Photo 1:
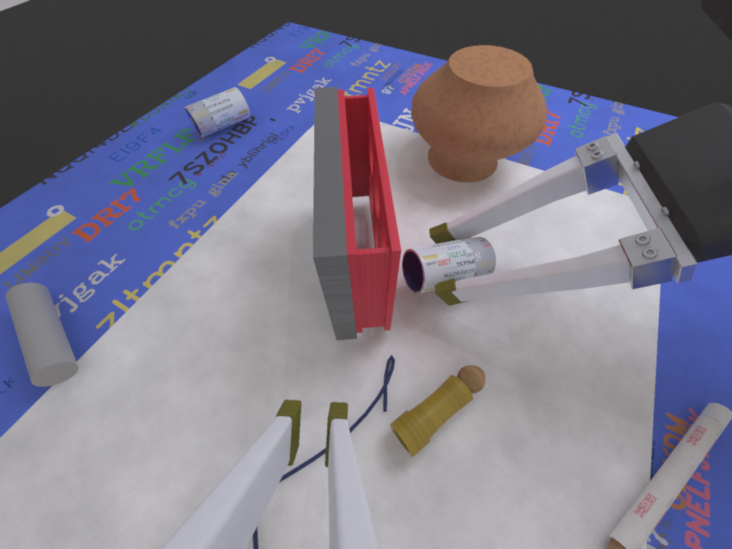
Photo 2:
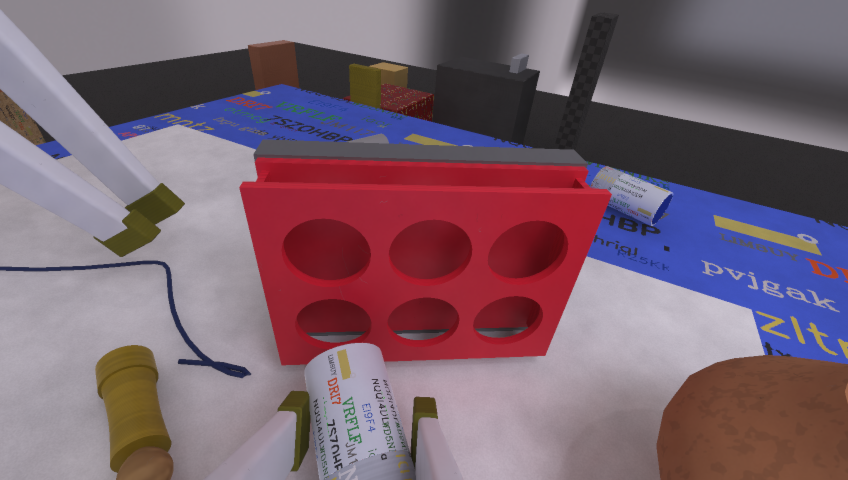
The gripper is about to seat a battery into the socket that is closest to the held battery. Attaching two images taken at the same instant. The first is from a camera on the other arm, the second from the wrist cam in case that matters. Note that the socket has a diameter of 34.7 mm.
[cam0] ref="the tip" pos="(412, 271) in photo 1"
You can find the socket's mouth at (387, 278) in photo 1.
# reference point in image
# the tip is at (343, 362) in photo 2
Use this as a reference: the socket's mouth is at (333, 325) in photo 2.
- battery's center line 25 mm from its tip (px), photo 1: (441, 265)
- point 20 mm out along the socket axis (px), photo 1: (416, 276)
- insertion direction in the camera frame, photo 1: [-1.00, 0.08, -0.03]
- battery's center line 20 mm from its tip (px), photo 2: (353, 408)
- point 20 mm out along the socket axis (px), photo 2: (329, 362)
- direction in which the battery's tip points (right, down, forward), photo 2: [-0.33, -0.72, 0.61]
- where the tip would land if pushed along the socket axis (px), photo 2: (346, 329)
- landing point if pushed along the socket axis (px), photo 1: (386, 273)
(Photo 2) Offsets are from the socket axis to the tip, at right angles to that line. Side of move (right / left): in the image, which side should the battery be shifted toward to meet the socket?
Left
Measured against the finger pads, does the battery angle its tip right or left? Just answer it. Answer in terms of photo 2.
left
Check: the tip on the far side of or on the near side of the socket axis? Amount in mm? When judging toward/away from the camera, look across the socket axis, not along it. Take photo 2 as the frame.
1.9 mm to the far side
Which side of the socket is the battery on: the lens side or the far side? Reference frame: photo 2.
the far side
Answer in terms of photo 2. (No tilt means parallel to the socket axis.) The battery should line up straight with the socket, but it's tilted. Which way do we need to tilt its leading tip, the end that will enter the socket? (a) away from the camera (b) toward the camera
a
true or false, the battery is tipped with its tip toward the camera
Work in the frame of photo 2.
true
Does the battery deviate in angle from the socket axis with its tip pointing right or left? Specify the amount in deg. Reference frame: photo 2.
16° left
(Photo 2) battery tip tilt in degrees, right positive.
-16
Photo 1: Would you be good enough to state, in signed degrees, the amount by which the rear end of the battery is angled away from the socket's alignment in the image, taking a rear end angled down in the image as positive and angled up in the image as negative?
-7°
